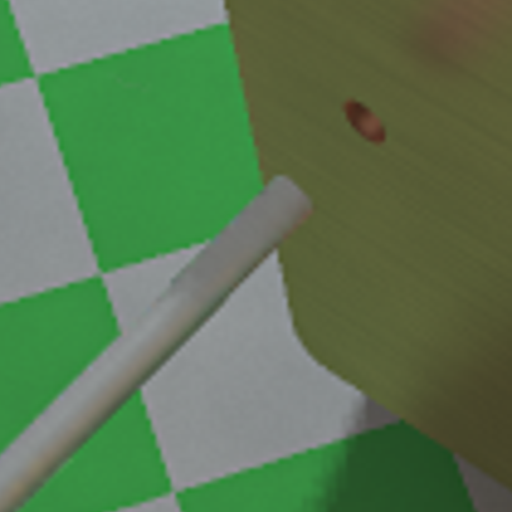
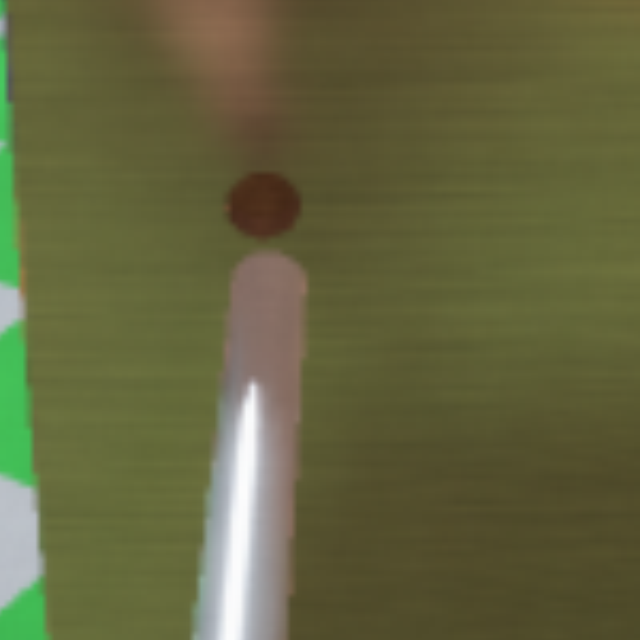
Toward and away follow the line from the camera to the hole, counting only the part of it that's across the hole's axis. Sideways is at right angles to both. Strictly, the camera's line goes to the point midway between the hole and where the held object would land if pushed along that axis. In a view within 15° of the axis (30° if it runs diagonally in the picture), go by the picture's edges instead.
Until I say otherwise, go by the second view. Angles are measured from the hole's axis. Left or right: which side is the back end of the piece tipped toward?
Left
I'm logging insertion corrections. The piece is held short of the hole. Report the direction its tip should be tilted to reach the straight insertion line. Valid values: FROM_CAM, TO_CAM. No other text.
FROM_CAM
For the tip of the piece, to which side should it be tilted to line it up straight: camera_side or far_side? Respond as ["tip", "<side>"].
["tip", "far_side"]
